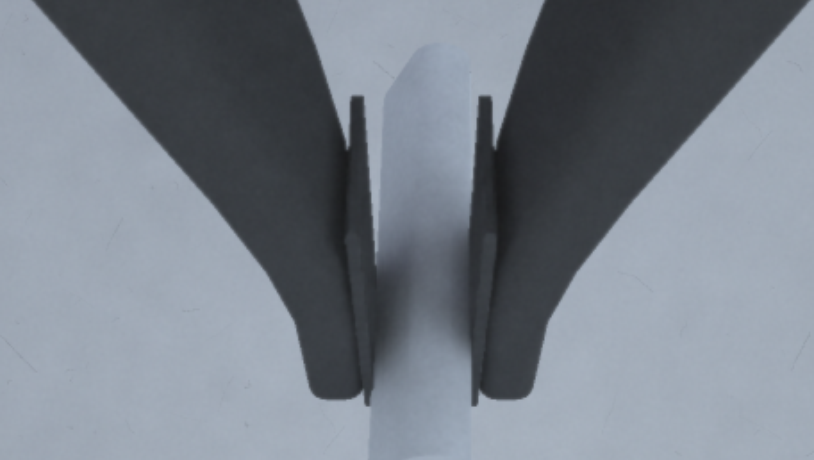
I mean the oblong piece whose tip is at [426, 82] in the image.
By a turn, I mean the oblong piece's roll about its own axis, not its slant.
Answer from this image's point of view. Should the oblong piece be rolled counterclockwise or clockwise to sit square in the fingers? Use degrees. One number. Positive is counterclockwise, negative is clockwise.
24
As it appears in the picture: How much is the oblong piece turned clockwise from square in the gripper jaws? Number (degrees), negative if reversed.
24
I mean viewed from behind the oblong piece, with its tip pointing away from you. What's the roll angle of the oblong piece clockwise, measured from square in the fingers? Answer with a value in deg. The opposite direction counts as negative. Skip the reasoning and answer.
24
